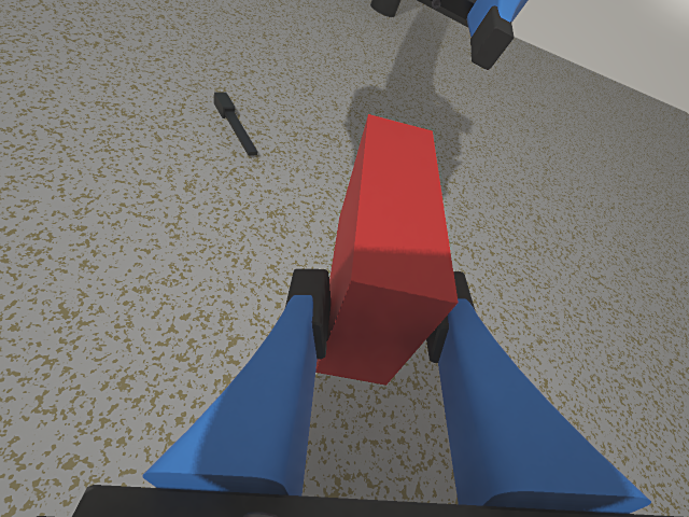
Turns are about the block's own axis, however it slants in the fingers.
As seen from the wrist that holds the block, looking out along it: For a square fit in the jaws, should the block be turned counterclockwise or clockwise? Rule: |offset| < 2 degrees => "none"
counterclockwise
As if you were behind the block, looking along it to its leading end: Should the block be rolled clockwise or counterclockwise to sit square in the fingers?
counterclockwise
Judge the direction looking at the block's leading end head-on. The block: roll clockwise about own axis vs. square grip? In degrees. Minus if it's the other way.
-14
